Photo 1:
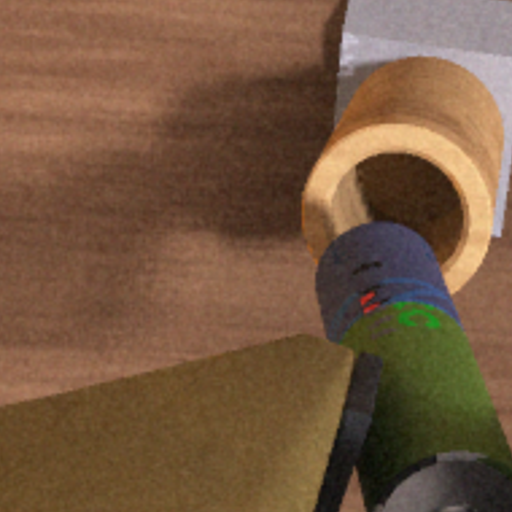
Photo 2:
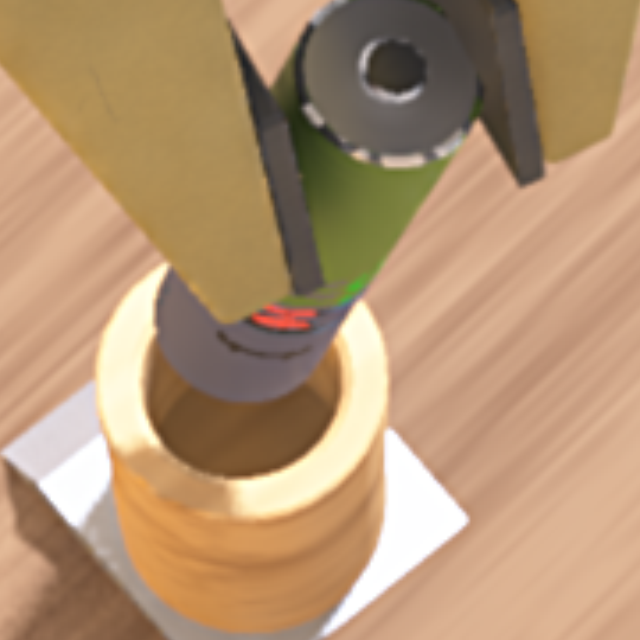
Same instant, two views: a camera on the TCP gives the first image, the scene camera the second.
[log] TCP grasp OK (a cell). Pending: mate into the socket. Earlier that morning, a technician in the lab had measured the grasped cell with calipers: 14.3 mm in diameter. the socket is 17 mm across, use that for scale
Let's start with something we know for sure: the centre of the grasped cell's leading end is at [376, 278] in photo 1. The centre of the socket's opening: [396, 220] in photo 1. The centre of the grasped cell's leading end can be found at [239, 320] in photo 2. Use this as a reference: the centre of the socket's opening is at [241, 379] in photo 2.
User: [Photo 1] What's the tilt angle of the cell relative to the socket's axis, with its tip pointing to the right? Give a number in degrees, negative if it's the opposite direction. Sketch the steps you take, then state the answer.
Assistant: Tip at [376, 278]
30 mm back along its center line: [417, 409]
If it were straight, that would be at [342, 380]
The difference has a component of 80.0 px to the right
At about 10.25 px/mm, that's 80.0 / 10.25 = 7.8 mm
Its rear end leans asin(7.8 / 30) = 15° that way, so its tip points to the left
=> -15
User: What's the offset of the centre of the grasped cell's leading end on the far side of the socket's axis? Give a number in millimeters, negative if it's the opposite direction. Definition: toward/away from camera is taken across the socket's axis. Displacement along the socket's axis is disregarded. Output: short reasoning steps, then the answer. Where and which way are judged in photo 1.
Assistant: Photo 1: tip at [376, 278], socket at [396, 220]
Photo 2: tip at [239, 320], socket at [241, 379]
Let g be the gap along the axis, d the offset away from photo 1's camera, and s the offset to the right in photo 1
s ≈ 0.0 mm
In photo 1 it looks 6.9 mm out along the axis: 0.31 g + 0.95 d = 6.9
In photo 2 it looks 4.7 mm out along the axis: 0.27 g - 0.9 d + 0.36 s = 4.7
Solving: g = 19.9 mm, d = 0.8 mm
=> 0.8
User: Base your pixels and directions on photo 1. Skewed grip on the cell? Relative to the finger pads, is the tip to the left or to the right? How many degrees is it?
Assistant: Left, 15°
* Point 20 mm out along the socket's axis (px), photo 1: [378, 271]
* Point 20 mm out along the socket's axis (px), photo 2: [234, 312]
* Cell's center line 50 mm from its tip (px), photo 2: [390, 74]
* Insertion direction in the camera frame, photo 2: [-0.11, 0.33, 0.94]
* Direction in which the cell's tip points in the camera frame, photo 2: [-0.34, 0.41, 0.85]
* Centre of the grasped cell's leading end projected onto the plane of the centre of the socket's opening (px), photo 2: [246, 387]
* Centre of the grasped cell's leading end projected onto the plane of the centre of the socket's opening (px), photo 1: [394, 226]
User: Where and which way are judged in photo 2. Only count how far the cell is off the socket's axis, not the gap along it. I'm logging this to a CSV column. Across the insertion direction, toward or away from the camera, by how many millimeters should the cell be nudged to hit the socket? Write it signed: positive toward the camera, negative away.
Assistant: -0.7
